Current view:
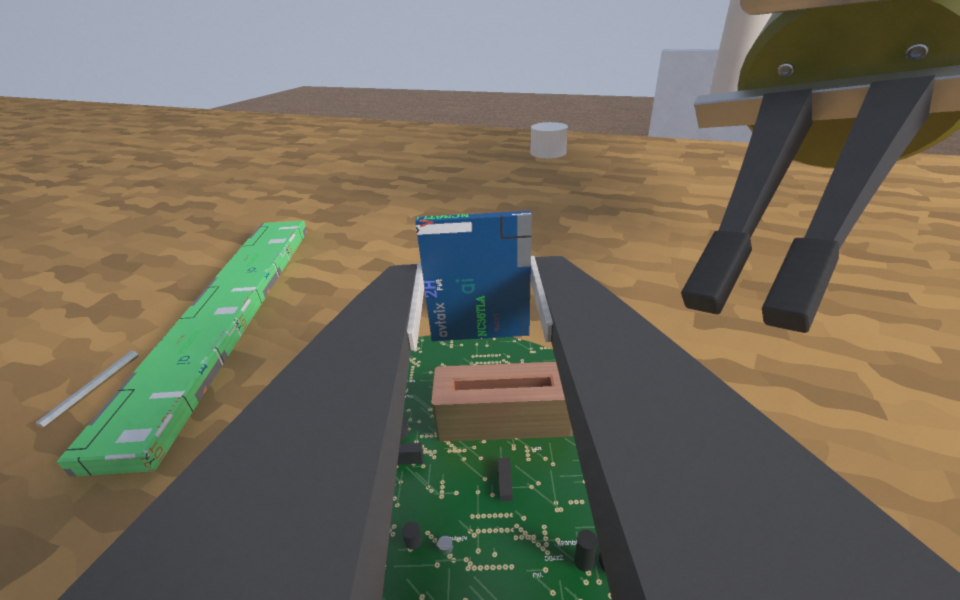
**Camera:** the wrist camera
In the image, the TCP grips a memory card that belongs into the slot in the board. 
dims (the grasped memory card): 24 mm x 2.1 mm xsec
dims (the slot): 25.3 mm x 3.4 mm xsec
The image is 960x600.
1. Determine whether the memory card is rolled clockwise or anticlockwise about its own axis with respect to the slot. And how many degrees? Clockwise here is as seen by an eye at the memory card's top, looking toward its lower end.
Anticlockwise, 1°
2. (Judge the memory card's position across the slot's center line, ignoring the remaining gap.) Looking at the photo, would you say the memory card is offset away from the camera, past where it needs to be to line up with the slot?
Yes
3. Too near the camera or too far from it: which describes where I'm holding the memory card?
Too far from it.
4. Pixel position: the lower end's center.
[480, 336]
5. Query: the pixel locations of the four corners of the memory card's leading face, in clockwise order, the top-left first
[432, 336], [528, 331], [529, 336], [431, 342]
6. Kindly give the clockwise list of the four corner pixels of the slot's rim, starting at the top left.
[453, 379], [550, 375], [552, 384], [453, 388]
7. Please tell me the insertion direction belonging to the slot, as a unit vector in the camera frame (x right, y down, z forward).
[0.05, 0.83, 0.56]
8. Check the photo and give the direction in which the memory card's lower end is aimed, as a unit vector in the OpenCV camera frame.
[0.05, 0.83, 0.56]
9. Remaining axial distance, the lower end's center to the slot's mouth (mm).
13 mm
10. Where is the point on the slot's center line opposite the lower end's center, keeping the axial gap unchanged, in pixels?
[501, 341]
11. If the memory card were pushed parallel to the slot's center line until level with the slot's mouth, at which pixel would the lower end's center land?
[482, 376]
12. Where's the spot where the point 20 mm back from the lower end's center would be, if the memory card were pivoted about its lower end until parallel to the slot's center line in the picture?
[476, 265]
